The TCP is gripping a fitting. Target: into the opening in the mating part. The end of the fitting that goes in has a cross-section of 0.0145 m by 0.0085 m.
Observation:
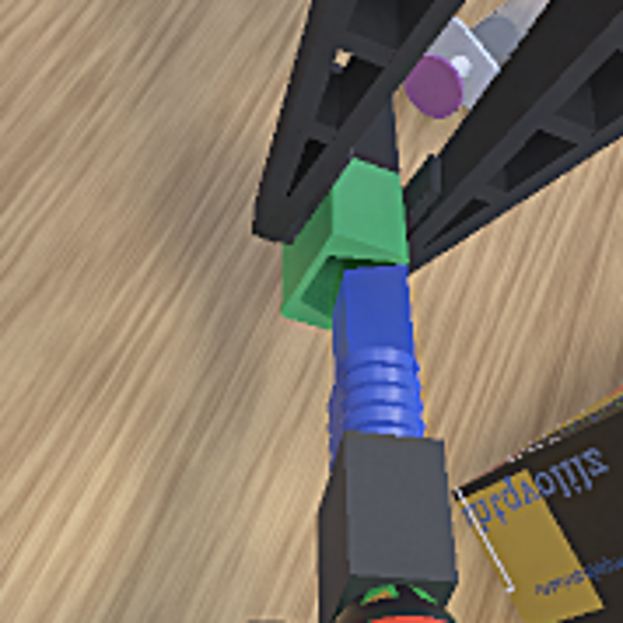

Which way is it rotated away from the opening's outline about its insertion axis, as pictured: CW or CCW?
CCW

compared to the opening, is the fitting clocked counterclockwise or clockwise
counterclockwise

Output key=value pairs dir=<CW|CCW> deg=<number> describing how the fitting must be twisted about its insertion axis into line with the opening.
dir=CW deg=15

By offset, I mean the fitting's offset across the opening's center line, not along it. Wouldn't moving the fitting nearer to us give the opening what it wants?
No

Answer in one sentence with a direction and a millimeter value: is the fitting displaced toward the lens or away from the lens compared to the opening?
It is displaced 5.9 mm toward the lens.

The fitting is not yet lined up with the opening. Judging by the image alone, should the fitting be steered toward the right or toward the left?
Toward the left

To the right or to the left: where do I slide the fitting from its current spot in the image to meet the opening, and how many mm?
To the left, 3.4 mm

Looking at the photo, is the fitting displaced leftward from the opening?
No
